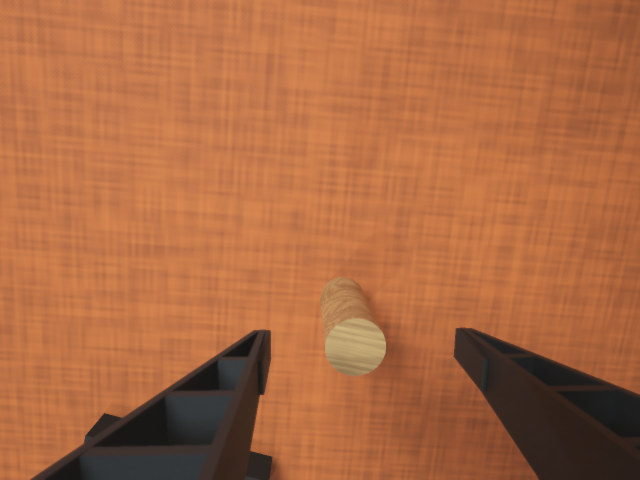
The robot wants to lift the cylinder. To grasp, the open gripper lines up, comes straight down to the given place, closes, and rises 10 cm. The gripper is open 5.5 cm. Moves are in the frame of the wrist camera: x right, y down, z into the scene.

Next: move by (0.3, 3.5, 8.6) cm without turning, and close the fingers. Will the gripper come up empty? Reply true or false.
true

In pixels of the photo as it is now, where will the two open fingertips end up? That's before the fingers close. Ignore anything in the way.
(298, 365) and (402, 364)
